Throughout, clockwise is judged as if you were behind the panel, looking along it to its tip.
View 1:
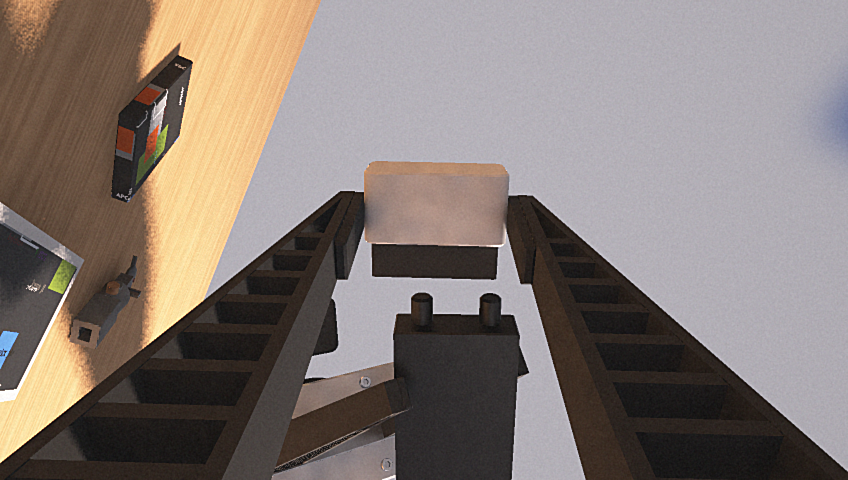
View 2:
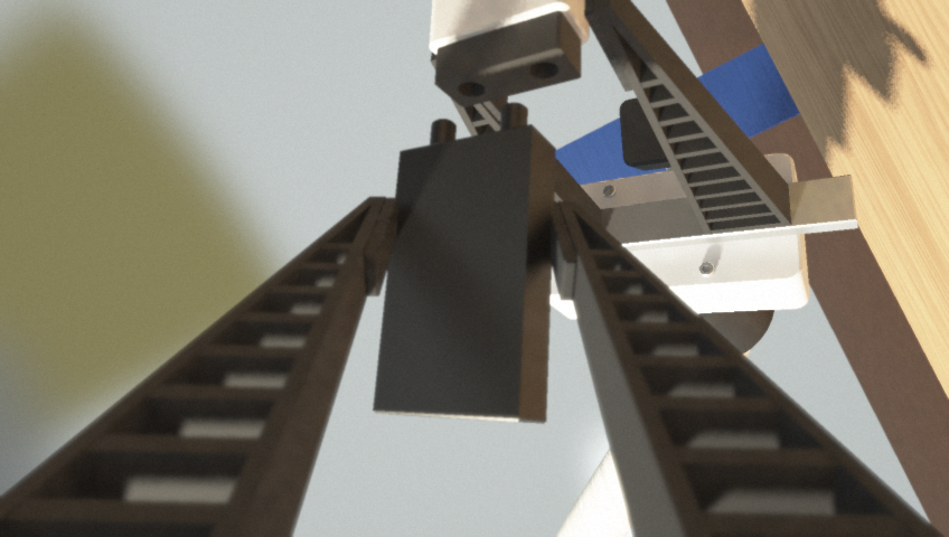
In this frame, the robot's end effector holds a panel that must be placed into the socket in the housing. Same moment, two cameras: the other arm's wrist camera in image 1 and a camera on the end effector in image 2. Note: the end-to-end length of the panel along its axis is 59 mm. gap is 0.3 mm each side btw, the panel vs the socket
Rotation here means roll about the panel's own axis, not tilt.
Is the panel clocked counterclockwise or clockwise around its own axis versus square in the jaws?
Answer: Counterclockwise
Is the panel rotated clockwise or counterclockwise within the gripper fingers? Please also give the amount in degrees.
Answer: Counterclockwise, 31°
